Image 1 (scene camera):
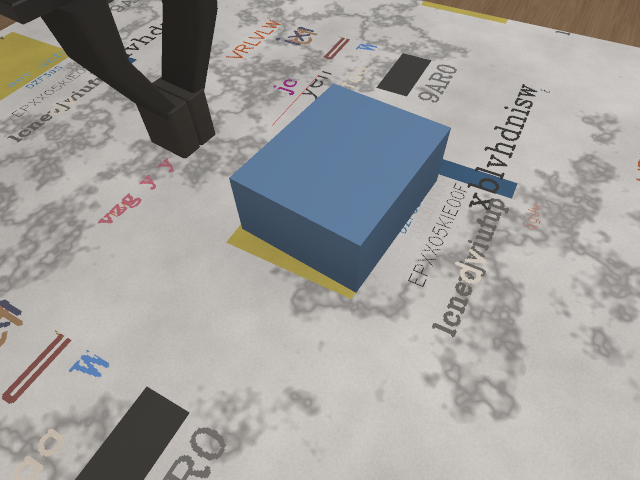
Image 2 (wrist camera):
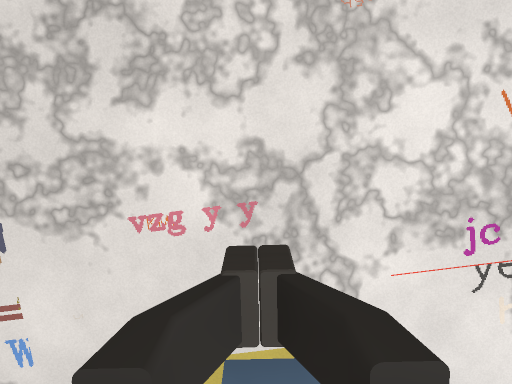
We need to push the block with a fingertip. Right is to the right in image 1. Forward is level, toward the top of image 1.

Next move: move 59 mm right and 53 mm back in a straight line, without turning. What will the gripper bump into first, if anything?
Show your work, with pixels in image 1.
Path of the gripper's tip: (183, 138) to (301, 220)
Height above the table: 24 mm to 24 mm
After 34 mm, a finger hits the block at (259, 151).
Answer: The block
